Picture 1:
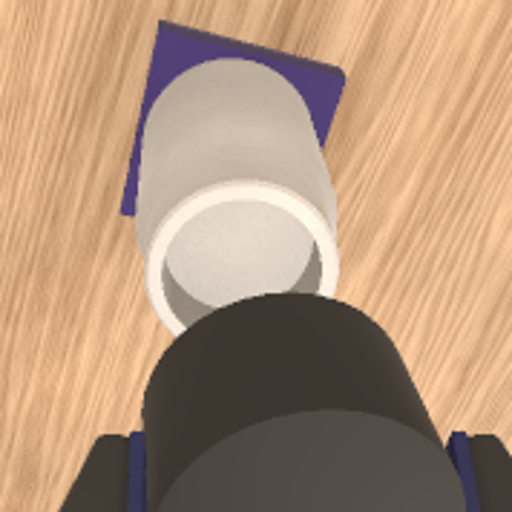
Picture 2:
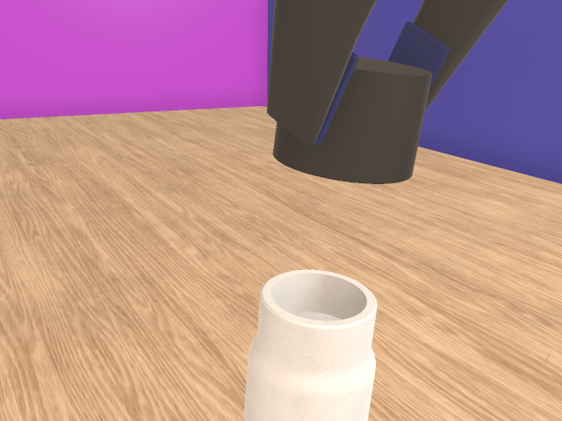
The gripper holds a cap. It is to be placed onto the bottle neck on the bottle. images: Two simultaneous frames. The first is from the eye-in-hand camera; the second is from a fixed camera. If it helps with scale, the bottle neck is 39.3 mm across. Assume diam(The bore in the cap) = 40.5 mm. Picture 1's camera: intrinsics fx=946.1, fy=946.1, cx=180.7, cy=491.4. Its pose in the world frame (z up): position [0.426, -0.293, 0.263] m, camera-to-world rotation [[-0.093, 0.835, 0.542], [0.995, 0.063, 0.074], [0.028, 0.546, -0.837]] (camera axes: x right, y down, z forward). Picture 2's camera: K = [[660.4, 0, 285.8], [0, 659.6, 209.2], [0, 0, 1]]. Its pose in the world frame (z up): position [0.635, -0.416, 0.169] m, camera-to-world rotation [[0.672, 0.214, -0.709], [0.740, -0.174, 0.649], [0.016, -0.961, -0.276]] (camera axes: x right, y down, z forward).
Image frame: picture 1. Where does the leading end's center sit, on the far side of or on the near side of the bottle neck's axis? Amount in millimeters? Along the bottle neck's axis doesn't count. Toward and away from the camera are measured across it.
Far side, 1.3 mm
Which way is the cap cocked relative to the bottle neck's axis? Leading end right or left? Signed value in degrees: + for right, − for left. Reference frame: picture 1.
-4
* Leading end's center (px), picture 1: (274, 412)
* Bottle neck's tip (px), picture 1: (241, 276)
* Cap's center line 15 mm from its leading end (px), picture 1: (289, 468)
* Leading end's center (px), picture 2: (342, 163)
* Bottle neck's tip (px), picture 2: (318, 295)
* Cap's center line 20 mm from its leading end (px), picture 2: (352, 99)
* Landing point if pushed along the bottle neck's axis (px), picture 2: (326, 293)
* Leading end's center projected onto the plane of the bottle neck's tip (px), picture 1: (257, 280)
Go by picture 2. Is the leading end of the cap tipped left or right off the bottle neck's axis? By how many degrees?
Left, 3 degrees
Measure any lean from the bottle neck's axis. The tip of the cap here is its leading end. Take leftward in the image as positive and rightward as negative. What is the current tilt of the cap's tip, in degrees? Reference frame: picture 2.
3°
